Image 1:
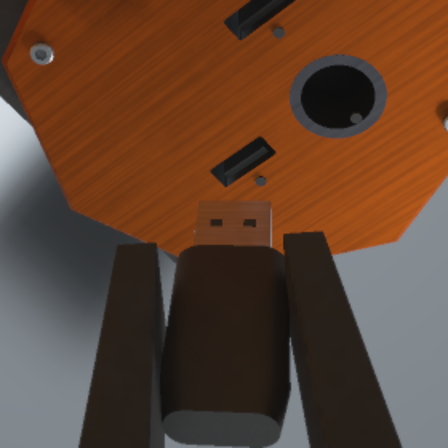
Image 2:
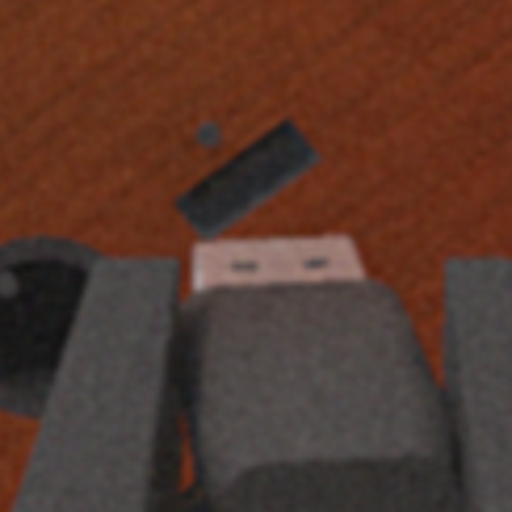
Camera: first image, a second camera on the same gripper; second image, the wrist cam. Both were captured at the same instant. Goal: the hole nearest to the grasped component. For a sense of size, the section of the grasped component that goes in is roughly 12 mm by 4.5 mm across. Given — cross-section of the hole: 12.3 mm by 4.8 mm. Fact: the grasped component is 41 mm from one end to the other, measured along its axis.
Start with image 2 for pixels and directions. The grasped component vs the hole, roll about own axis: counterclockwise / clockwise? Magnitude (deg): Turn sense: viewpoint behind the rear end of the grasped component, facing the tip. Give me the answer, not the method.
clockwise, 37°

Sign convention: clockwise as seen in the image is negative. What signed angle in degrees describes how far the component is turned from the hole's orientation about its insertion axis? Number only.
-37
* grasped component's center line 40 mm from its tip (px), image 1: [221, 424]
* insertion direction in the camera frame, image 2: [-0.03, -0.26, 0.96]

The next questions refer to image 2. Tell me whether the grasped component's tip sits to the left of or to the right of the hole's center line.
right

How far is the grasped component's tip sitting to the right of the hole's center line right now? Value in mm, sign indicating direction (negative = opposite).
+1.0
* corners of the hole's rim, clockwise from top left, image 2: [171, 201], [288, 115], [323, 159], [205, 244]
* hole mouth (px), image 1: [242, 162]
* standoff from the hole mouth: 15.9 mm
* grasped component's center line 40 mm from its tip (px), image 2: [340, 501]
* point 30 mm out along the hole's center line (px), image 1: [243, 277]
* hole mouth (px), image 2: [246, 180]
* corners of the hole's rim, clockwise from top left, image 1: [208, 170], [260, 135], [277, 153], [225, 187]
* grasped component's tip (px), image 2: [272, 266]

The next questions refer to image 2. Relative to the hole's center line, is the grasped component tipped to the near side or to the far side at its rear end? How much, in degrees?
near side, 1°

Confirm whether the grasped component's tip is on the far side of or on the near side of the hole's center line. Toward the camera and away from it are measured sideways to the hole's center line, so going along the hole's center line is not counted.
far side

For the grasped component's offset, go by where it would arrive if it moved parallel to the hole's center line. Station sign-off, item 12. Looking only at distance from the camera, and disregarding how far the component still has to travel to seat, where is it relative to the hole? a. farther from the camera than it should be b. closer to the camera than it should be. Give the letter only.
a
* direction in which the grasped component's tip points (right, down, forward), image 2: [-0.07, -0.24, 0.97]
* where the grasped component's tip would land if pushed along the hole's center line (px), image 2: [261, 195]
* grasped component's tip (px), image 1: [235, 210]
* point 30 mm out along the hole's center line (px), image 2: [267, 323]
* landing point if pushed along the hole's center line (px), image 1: [235, 155]
